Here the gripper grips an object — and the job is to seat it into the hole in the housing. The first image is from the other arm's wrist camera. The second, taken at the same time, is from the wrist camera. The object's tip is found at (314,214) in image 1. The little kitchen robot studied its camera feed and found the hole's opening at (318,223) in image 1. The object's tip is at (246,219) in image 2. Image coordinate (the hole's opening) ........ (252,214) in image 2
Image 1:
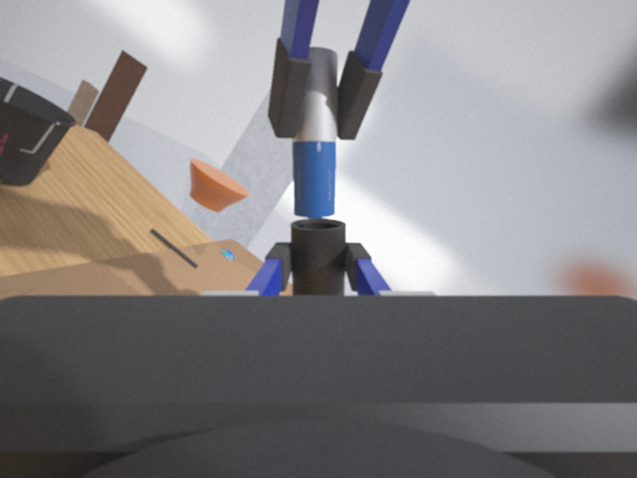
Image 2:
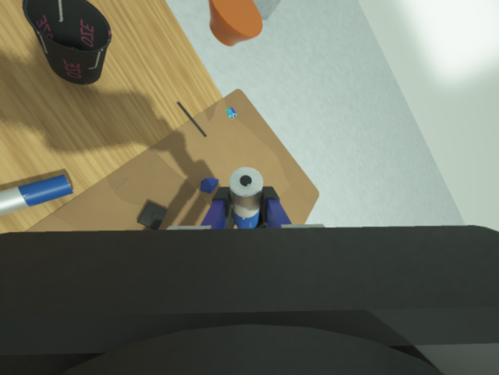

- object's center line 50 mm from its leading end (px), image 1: (314,105)
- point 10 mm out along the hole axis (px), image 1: (318,205)
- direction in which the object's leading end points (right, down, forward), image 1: [0.00, 0.96, 0.28]
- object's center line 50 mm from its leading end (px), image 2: (246,195)
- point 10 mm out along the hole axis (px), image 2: (252,210)
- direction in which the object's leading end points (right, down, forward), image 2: [-0.01, 0.47, 0.88]
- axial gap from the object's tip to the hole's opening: 6.9 mm
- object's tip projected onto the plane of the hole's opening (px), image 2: (246,222)
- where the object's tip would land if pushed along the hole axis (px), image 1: (314,227)
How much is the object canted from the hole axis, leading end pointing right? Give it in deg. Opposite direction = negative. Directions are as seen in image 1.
0.0
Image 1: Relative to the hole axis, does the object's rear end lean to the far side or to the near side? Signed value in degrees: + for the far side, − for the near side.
0.0
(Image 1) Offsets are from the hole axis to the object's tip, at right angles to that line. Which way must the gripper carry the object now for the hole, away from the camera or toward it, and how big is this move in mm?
Away from the camera, 9.3 mm.
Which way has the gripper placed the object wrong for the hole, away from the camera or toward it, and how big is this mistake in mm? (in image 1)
Toward the camera, 9.3 mm.
